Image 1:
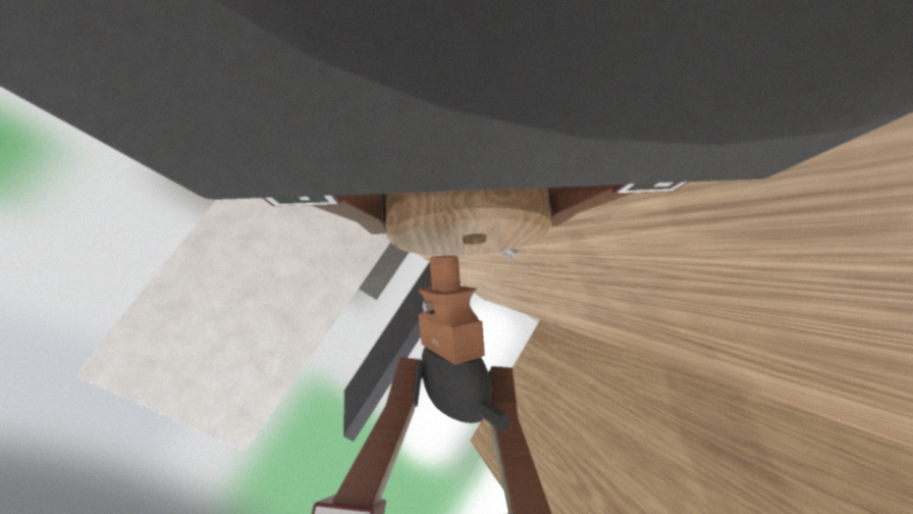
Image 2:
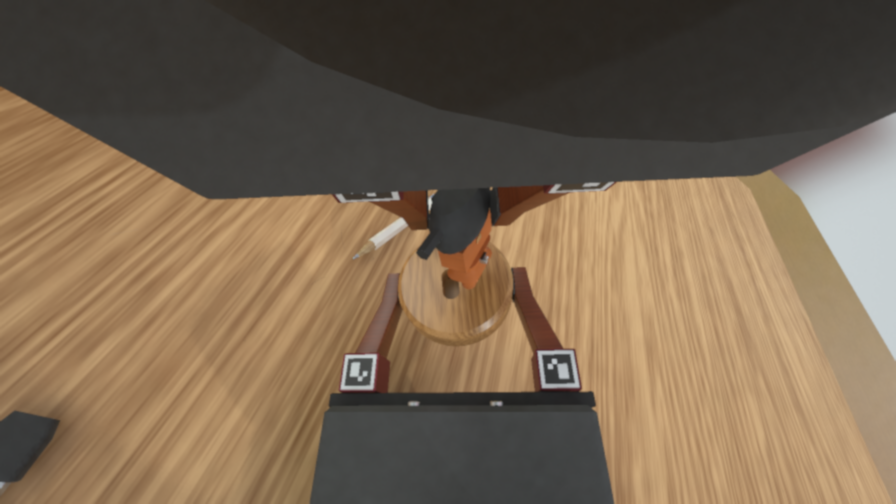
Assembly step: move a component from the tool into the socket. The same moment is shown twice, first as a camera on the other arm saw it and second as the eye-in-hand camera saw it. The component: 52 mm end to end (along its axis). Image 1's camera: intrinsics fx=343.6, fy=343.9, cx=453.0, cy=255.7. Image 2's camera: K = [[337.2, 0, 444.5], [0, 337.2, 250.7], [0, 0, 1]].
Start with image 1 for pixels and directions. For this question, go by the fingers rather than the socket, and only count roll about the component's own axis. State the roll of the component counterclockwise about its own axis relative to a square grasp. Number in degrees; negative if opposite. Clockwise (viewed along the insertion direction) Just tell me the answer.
-32

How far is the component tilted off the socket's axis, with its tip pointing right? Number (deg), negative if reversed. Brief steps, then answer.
Tip at (443, 256)
50 mm back along its center line: (455, 397)
If it were straight, that would be at (451, 411)
The difference has a component of 2.3 px right
At about 2.99 px/mm, that's 2.3 / 2.99 = 0.8 mm
Its tail end leans asin(0.8 / 50) = 1° that way, so its tip points left
Answer: -1

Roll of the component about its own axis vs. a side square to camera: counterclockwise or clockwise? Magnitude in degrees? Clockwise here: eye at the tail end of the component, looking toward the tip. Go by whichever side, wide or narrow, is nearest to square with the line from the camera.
27° clockwise

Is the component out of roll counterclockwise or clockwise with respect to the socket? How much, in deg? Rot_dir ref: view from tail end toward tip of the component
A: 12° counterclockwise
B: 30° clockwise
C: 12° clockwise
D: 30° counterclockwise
B

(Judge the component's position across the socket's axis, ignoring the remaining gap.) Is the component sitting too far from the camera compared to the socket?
No

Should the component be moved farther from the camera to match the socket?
Yes

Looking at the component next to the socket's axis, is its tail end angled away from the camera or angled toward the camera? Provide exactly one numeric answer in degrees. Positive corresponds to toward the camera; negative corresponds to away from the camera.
-14

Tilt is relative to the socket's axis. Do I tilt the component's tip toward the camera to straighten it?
No.
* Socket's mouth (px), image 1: (474, 239)
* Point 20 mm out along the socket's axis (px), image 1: (478, 296)
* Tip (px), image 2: (472, 278)
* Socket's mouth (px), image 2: (450, 283)
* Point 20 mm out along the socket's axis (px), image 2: (445, 265)
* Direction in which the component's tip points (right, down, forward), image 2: [0.16, 0.68, 0.71]
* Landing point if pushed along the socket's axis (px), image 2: (473, 282)
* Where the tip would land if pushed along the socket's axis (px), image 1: (442, 240)

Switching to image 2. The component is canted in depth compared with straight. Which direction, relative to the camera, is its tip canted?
Toward the camera
